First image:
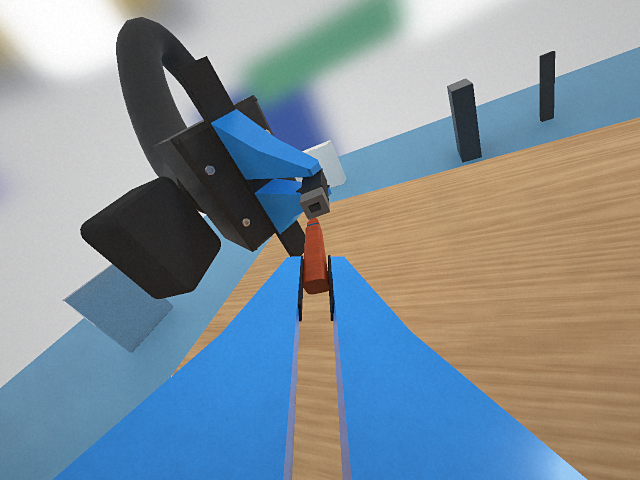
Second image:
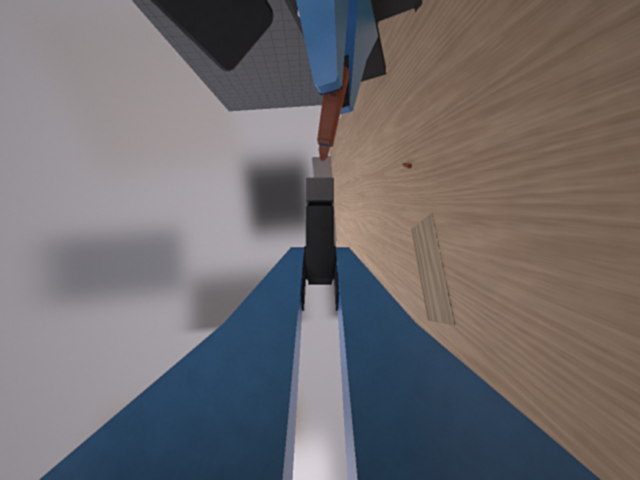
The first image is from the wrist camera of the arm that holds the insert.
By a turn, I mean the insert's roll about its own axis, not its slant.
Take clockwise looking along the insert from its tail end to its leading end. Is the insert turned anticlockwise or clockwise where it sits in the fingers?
anticlockwise
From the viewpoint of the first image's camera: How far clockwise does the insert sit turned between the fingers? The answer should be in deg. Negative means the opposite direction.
-18
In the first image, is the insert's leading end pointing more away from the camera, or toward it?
away
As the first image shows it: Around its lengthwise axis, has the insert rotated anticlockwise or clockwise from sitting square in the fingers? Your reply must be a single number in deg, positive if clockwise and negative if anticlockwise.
-18
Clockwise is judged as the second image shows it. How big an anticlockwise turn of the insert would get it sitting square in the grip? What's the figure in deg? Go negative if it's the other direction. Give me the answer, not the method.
18
